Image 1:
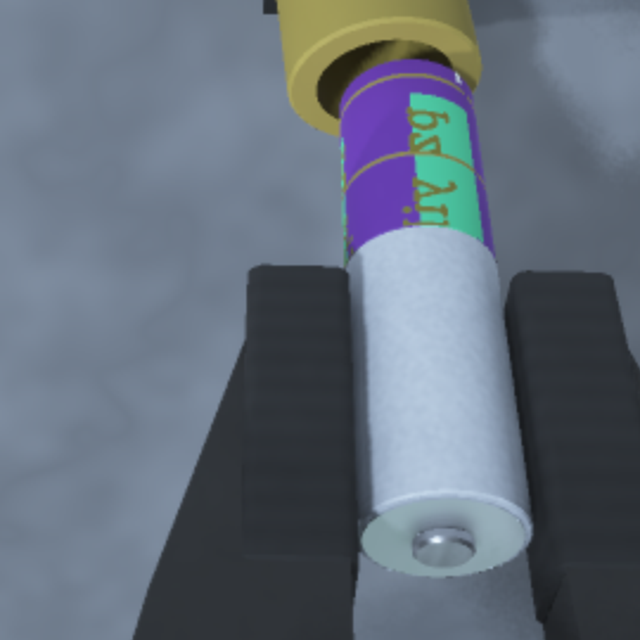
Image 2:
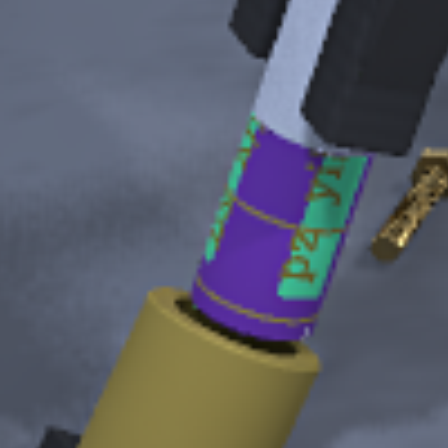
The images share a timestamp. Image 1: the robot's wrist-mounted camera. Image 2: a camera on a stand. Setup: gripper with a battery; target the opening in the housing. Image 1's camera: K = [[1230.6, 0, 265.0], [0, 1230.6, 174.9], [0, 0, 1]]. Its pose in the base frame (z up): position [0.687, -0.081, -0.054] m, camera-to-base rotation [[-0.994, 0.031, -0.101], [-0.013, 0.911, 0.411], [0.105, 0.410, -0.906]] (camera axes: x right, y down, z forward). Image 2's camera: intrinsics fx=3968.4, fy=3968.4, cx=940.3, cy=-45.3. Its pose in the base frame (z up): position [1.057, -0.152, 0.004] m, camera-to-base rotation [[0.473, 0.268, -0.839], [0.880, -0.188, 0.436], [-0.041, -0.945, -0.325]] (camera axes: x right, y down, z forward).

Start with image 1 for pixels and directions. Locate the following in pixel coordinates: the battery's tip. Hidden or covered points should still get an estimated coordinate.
[406, 107]

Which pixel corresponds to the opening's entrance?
[385, 84]

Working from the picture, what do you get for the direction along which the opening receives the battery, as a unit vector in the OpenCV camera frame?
[-0.08, -0.83, 0.56]

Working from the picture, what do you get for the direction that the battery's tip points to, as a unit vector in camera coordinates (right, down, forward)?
[0.02, -0.72, 0.69]

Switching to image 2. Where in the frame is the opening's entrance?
[236, 327]

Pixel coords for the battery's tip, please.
[251, 313]

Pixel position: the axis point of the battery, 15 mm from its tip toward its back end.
[292, 193]

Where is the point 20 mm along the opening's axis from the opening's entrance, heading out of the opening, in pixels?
[311, 165]

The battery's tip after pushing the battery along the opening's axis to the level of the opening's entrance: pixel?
[246, 325]

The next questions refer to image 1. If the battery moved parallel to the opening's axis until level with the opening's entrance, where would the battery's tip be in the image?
[404, 96]

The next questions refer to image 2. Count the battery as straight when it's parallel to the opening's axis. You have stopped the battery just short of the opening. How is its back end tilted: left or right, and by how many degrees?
Left, 5°

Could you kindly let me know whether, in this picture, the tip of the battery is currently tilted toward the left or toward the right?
The tip is tilted toward the right.

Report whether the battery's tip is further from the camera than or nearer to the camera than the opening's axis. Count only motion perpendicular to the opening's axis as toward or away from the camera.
Further

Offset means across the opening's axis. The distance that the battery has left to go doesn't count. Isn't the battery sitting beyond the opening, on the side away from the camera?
Yes

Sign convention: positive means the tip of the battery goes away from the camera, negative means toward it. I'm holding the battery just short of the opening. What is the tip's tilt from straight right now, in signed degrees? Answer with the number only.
10

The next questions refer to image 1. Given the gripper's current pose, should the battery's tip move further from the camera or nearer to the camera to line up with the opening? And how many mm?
2.7 mm nearer
